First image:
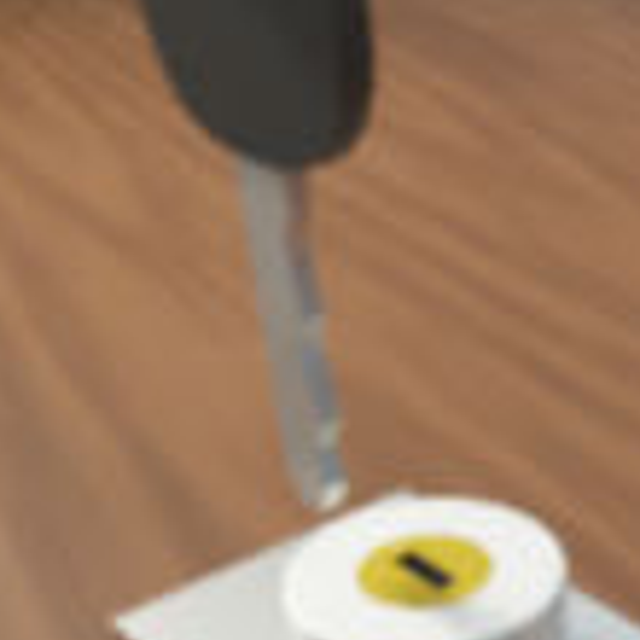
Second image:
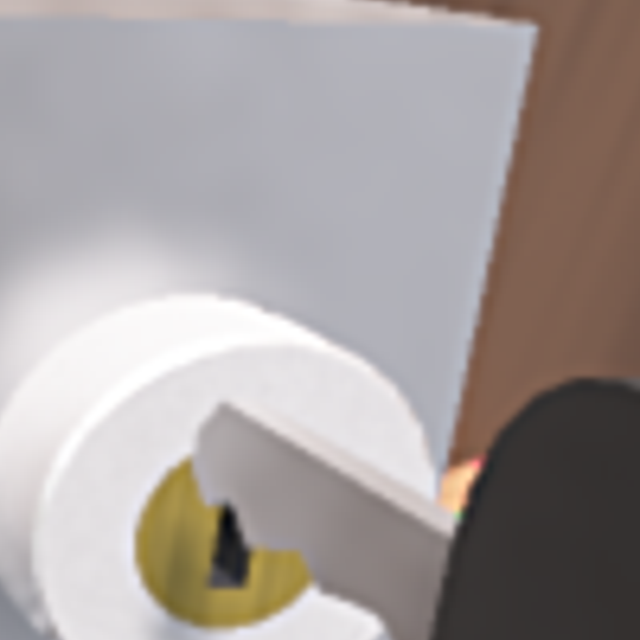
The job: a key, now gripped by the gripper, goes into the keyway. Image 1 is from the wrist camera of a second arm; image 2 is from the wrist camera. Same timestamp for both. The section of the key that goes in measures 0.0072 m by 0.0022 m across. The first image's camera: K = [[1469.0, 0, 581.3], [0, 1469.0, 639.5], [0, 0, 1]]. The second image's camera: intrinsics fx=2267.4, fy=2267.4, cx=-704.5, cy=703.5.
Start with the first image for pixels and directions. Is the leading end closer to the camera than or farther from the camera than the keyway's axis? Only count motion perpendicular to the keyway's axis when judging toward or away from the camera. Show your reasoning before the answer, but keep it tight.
The first image: leading end at (323, 502), keyway at (425, 570)
The second image: leading end at (212, 446), keyway at (235, 534)
Let g be the gap along the axis, d the offset away from the first image's camera, and s the offset to the right in the first image
s ≈ -8.5 mm
In the first image it looks 7.1 mm out along the axis: 0.84 g + 0.54 d + 0.02 s = 7.1
In the second image it looks -3.4 mm across the axis (down is positive): -1.0 d - 0.02 s = -3.4
Solving: g = 6.4 mm, d = 3.6 mm
Answer: Farther
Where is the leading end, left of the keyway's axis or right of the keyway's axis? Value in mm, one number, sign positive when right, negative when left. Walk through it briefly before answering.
Leading end at (323, 502), keyway at (425, 570)
Gap along the axis ≈ 6.4 mm
Pushed straight in, it lands at (332, 561)
Its miss has a component of 90.8 px left
Scale that way ≈ 10.74 px/mm
Offset = 90.8 / 10.74 = 8.5 mm
Answer: -8.5
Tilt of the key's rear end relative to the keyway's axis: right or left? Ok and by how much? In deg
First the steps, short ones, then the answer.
Leading end at (323, 502)
30 mm back along its center line: (272, 178)
If it were straight, that would be at (272, 178)
The difference has a component of 0.0 px left
At about 12.67 px/mm, that's 0.0 / 12.67 = 0.0 mm
Its rear end leans asin(0.0 / 30) = 0° that way
Answer: 0°
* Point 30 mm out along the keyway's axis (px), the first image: (390, 260)
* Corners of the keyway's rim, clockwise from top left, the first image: (389, 560), (411, 549), (461, 580), (439, 591)
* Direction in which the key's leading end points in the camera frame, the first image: [0.03, 0.81, 0.58]
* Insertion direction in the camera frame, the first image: [0.03, 0.81, 0.58]
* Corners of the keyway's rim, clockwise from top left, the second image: (225, 478), (265, 478), (245, 589), (206, 589)
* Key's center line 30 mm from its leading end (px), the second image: (450, 602)
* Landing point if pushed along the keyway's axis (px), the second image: (173, 420)
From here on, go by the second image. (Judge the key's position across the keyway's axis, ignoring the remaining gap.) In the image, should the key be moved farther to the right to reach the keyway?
Yes
